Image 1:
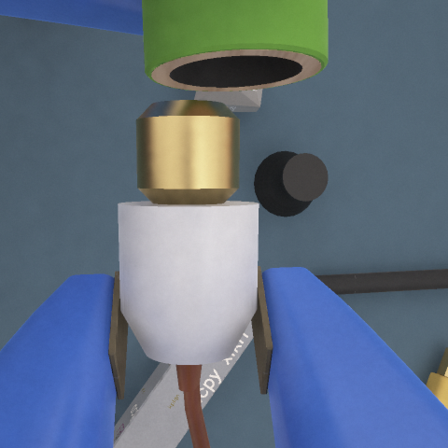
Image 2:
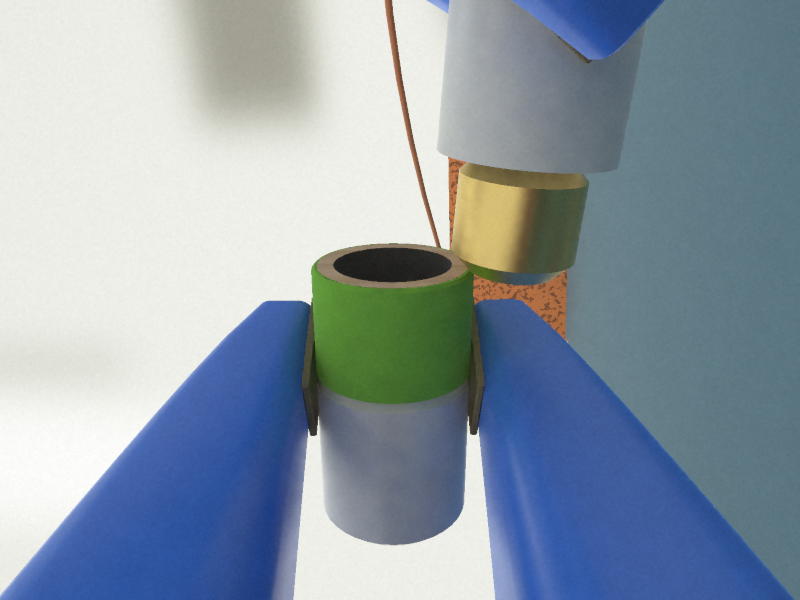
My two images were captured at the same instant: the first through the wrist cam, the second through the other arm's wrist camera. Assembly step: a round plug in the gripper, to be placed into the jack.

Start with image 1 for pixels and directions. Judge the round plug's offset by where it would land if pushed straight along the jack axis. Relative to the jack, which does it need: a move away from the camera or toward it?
toward
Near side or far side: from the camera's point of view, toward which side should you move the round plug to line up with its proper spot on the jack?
Near side
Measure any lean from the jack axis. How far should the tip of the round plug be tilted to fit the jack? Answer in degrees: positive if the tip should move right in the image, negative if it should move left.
-2.0°
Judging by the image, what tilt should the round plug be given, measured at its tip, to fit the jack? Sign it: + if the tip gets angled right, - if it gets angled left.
-2.0°
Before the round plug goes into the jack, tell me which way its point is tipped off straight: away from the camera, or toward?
Toward
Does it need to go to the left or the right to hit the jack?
right
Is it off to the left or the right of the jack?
left
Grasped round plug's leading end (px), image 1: (188, 104)
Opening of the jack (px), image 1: (235, 73)
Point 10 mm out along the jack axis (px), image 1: (237, 158)
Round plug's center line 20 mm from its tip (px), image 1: (188, 243)
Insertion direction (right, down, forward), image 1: [-0.03, -0.99, -0.11]
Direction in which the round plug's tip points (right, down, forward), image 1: [0.00, -0.98, -0.18]
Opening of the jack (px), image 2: (392, 263)
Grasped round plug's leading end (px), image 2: (509, 270)
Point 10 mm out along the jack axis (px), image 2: (392, 188)
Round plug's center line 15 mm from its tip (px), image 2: (527, 146)
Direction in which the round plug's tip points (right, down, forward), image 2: [-0.06, 0.92, 0.38]
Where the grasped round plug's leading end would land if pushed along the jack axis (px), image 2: (509, 276)
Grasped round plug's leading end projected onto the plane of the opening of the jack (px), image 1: (187, 98)
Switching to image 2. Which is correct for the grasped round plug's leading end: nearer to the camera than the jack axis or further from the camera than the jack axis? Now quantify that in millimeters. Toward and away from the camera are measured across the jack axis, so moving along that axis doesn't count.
4.2 mm nearer
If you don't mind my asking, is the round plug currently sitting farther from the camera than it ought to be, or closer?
closer
